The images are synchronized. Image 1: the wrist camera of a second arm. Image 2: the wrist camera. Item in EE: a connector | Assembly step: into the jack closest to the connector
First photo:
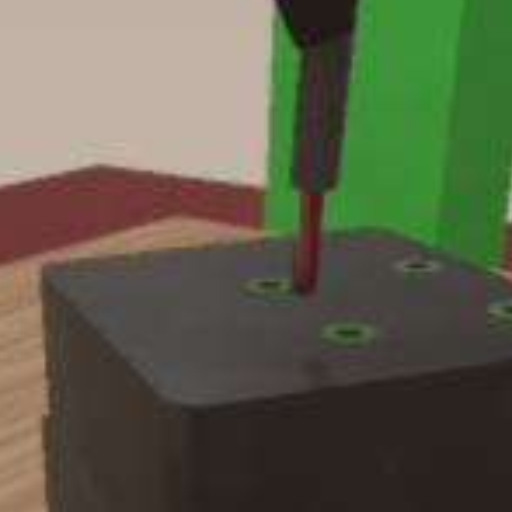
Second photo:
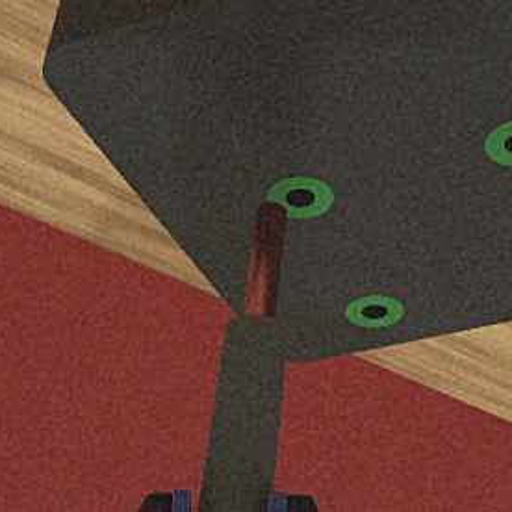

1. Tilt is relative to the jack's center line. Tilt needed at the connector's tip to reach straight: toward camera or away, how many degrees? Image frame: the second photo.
Away, 2°

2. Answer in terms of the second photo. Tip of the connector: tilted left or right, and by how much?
Right by 5°

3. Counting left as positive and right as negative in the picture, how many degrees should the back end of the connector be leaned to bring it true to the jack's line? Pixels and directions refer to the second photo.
-5°

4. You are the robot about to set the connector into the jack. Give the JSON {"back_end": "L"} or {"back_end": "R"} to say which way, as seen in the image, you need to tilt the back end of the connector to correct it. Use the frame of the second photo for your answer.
{"back_end": "R"}

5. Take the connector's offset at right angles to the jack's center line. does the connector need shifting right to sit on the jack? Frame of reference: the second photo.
yes

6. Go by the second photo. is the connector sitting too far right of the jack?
no

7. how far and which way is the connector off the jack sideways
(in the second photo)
3.8 mm left

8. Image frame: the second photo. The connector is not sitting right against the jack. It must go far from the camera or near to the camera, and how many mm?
Far from the camera, by 8.7 mm.
